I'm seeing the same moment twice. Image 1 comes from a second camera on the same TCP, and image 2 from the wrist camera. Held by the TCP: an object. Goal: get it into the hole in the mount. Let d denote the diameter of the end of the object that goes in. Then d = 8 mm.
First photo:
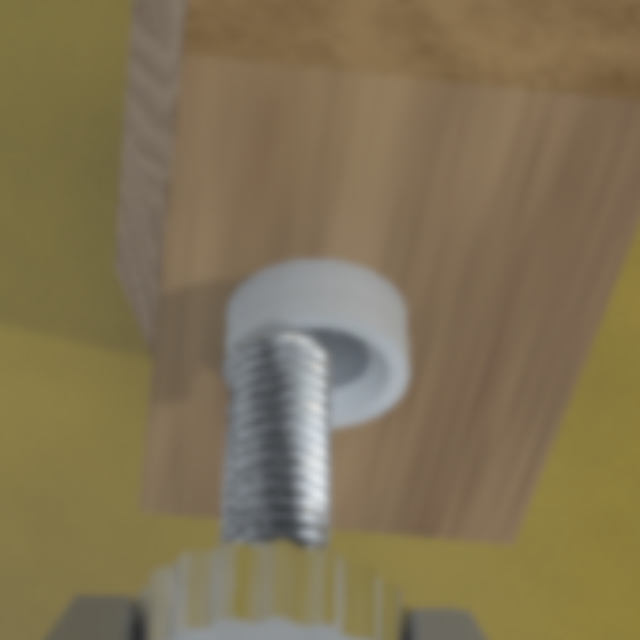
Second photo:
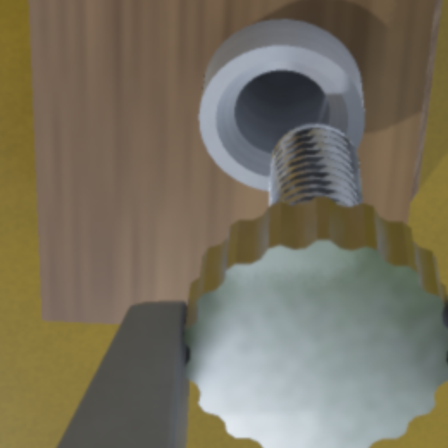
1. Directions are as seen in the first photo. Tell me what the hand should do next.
Shift the object 3 mm right and 3 mm to the far side. Then guide it straight in.

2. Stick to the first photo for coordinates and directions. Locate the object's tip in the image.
(281, 361)

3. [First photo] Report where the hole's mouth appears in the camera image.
(316, 373)

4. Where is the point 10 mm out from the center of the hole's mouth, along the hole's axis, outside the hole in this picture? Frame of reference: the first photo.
(314, 477)

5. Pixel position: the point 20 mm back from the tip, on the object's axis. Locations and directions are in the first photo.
(273, 585)

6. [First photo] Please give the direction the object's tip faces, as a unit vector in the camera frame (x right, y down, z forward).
[0.03, -0.73, 0.69]

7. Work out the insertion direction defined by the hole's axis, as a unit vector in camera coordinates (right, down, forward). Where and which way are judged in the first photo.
[0.03, -0.73, 0.69]

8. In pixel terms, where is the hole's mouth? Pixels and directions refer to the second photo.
(282, 121)

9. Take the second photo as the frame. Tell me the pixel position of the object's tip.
(314, 160)

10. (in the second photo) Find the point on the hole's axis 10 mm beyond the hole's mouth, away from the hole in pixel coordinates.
(280, 177)

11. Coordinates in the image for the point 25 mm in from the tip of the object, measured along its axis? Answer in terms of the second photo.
(318, 328)

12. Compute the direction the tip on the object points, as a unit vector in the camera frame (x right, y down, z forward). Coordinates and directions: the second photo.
[-0.04, -0.49, 0.87]

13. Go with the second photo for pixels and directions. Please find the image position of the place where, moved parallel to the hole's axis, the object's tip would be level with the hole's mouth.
(314, 152)

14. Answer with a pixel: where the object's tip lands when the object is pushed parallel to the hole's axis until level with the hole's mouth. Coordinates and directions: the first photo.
(281, 347)
